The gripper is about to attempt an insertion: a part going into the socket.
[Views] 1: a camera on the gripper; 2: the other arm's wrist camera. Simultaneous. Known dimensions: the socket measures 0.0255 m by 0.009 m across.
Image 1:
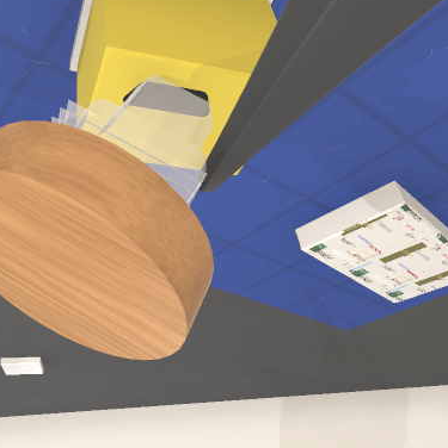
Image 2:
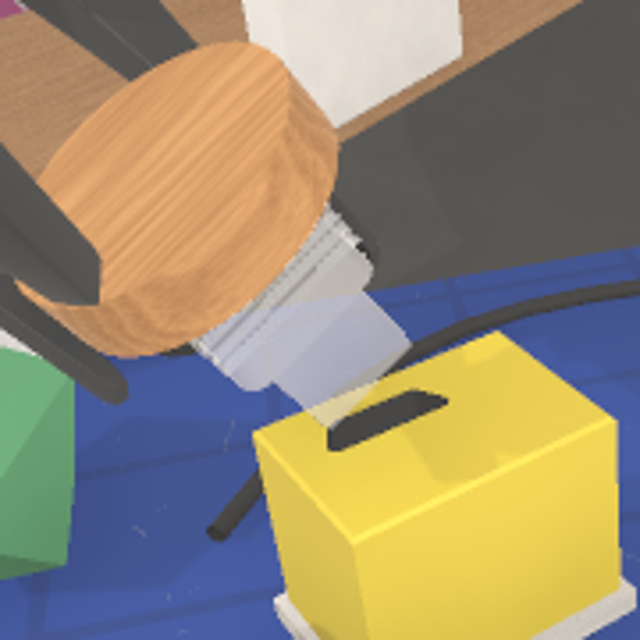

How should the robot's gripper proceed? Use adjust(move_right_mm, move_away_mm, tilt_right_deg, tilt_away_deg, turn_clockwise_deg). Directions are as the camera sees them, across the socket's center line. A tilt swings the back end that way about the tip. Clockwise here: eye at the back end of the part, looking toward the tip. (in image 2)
adjust(2.3, -4.9, 26, 15, 2)
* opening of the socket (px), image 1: (170, 99)
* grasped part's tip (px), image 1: (179, 97)
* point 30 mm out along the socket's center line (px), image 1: (183, 183)
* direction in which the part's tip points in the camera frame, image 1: [0.46, -0.67, 0.58]
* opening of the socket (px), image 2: (382, 417)
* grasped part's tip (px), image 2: (363, 380)
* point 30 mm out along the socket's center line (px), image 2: (361, 278)
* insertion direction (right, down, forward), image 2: [0.04, 0.83, 0.55]
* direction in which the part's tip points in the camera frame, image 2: [0.42, 0.53, 0.74]
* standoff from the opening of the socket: 5.5 mm
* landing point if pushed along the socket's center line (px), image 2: (367, 404)
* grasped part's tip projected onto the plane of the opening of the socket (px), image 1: (176, 83)
